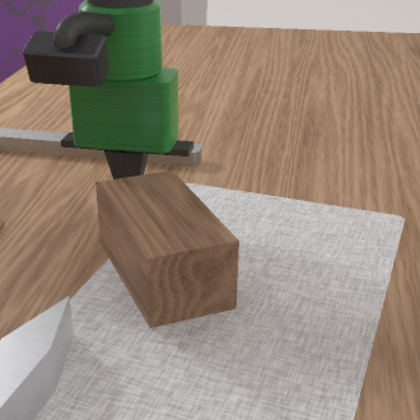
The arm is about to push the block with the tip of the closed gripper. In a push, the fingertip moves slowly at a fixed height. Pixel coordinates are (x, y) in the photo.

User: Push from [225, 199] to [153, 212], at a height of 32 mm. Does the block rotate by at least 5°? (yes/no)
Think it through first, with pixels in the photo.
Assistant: In the photo, it goes mostly left.
The center of mass is at [162, 242]. Projected to the push's height, it's at [162, 234].
The push's line passes above the center of mass.
Pushing left, above the center of mass, turns it counterclockwise.
Answer: yes
